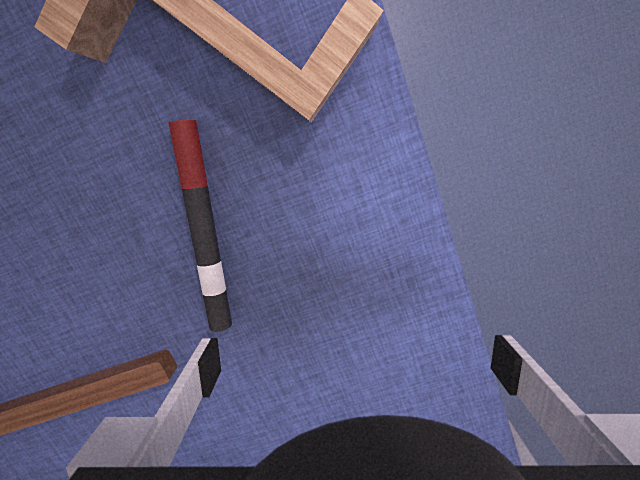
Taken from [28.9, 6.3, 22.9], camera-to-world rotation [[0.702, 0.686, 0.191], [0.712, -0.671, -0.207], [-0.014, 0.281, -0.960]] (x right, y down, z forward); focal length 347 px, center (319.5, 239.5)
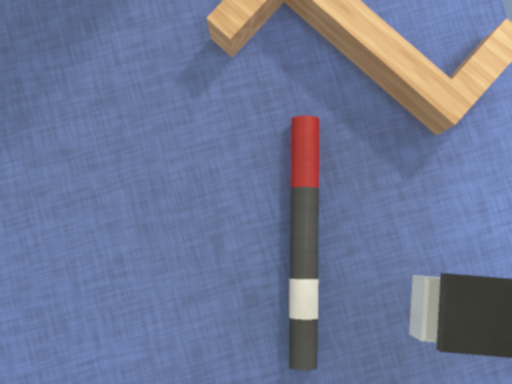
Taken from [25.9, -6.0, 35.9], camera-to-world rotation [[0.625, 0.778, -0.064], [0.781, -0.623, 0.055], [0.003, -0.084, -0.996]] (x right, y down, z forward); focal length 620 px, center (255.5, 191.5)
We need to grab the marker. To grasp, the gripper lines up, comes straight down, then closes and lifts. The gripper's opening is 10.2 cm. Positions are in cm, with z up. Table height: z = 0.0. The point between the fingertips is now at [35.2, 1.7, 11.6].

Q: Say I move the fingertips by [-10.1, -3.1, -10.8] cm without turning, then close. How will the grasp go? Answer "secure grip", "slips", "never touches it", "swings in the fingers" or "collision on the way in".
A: secure grip

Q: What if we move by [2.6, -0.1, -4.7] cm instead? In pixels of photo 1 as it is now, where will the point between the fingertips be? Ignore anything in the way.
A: [380, 331]

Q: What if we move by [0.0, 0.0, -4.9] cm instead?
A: [347, 295]
